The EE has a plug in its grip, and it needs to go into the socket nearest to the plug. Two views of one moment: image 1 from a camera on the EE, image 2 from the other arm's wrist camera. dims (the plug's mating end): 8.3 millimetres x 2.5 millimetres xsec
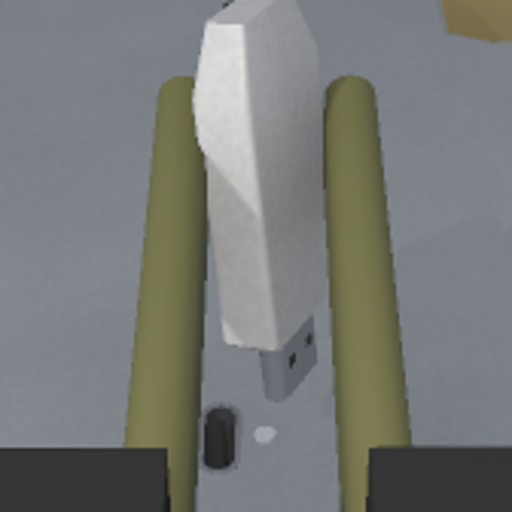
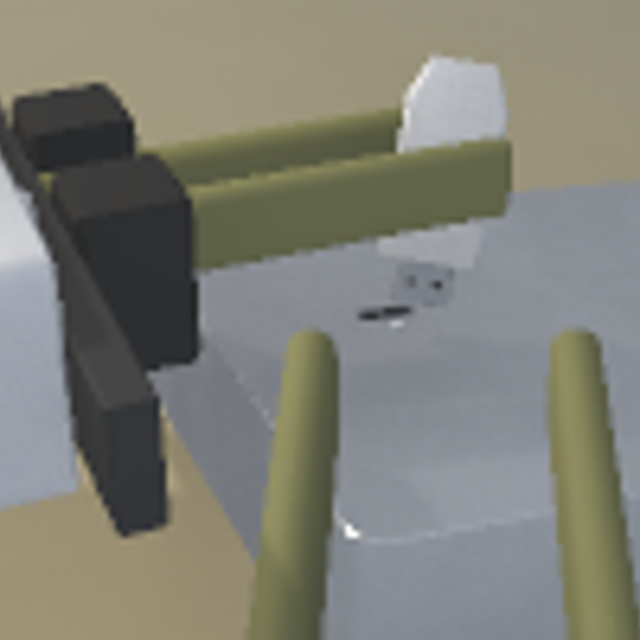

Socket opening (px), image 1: [219, 437]
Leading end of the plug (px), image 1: [291, 379]
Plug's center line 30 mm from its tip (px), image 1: [257, 76]
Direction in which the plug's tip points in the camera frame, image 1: [0.10, 0.92, 0.38]
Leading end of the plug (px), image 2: [419, 302]
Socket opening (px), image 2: [385, 313]
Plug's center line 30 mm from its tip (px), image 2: [457, 106]
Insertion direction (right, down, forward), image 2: [-0.09, 0.87, 0.48]
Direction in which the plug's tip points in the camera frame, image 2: [-0.18, 0.91, 0.37]
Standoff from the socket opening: 4.9 mm
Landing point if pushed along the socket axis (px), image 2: [417, 331]
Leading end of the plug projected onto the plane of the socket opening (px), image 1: [293, 419]
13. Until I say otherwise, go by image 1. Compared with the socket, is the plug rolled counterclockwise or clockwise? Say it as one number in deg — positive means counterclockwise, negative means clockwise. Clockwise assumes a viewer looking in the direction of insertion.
-25
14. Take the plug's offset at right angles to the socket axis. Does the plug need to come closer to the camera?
Yes.
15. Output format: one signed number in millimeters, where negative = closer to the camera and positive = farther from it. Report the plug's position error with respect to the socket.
1.9
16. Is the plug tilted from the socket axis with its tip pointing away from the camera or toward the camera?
Toward
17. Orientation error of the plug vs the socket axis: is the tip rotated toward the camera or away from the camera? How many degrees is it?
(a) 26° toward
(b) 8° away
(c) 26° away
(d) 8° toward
d
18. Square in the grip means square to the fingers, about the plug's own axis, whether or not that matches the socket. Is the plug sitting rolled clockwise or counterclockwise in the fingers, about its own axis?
Clockwise
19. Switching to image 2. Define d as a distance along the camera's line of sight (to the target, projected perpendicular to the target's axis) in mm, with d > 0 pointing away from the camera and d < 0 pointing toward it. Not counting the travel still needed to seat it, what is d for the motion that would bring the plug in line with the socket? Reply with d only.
5.2
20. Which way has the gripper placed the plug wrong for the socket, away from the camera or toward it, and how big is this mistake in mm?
Toward the camera, 5.2 mm.
